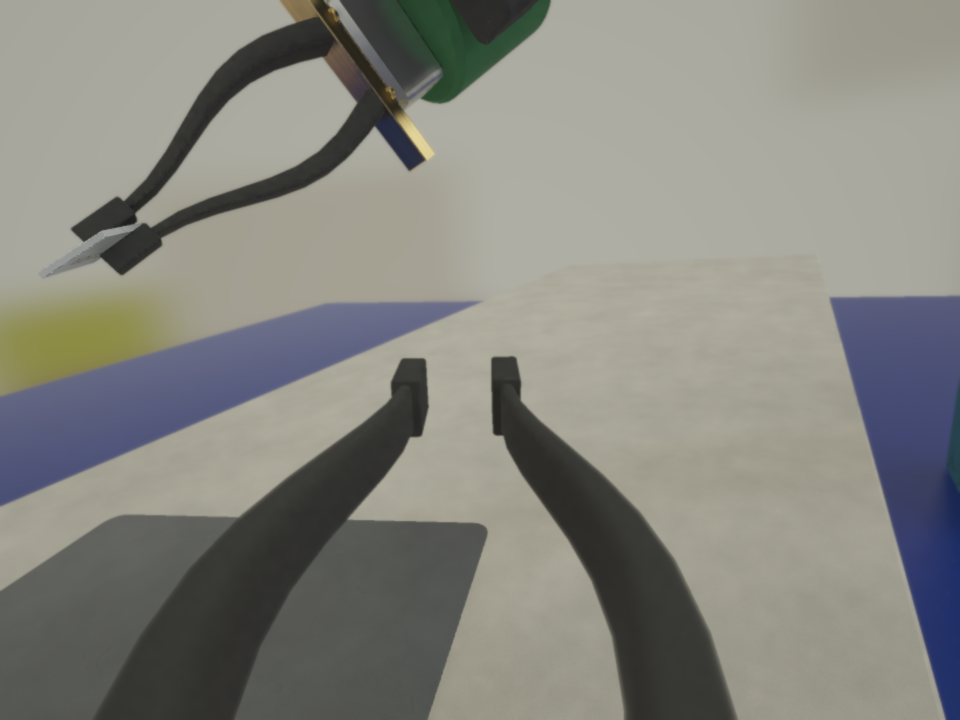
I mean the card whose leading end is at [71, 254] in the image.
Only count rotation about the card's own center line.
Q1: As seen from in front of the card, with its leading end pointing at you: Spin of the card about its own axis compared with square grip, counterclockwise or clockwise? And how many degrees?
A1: clockwise, 6°
